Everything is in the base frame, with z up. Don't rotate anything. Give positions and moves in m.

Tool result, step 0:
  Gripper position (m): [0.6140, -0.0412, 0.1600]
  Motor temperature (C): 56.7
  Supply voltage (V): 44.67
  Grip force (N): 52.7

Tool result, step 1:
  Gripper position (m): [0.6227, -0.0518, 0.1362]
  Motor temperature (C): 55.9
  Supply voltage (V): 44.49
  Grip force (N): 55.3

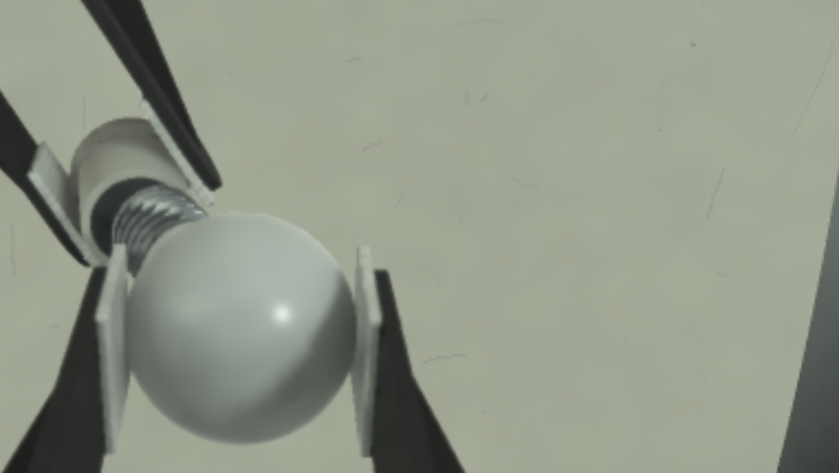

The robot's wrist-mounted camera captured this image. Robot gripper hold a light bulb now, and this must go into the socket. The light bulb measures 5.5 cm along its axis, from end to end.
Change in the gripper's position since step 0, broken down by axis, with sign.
[0.0087, -0.0106, -0.0238]

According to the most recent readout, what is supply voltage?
44.49 V

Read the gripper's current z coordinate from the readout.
0.1362 m

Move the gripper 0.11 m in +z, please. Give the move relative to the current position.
[0.0000, 0.0000, 0.1100]
